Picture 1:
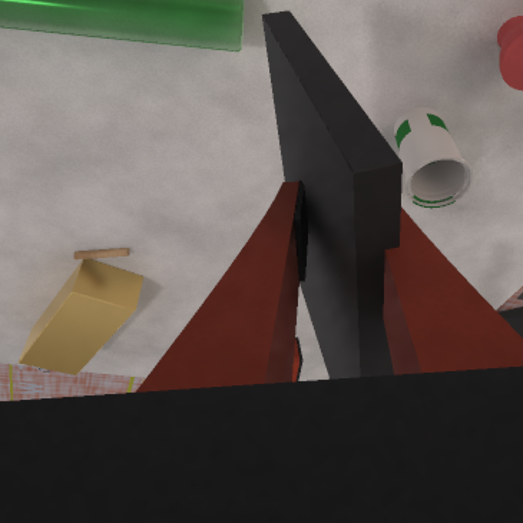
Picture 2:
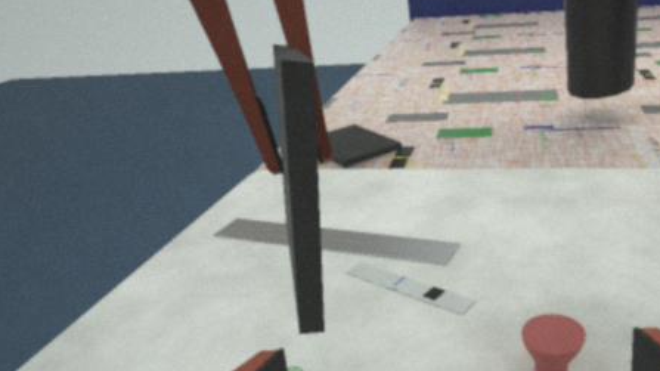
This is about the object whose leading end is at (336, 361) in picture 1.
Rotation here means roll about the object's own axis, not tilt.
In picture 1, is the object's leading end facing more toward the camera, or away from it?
away
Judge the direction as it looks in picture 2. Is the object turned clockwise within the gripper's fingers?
yes
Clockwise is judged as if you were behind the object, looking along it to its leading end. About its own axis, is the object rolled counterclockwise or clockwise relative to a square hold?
counterclockwise
